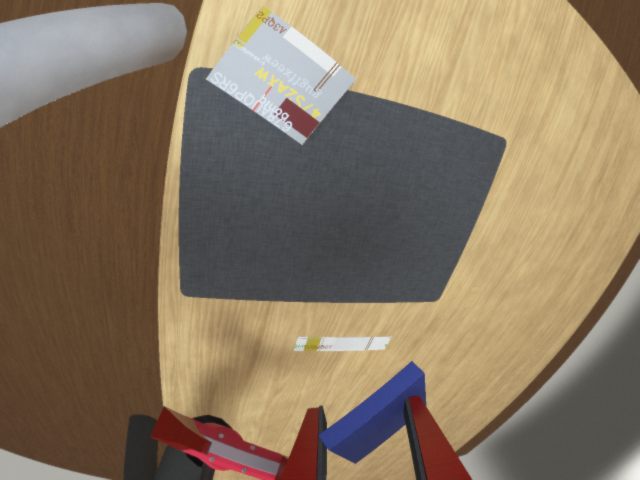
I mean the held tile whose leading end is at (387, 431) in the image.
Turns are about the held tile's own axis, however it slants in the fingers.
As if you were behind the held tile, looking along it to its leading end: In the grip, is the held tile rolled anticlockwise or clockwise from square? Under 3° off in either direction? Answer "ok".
Anticlockwise
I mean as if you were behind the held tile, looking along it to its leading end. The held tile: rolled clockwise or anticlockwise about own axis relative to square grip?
Anticlockwise
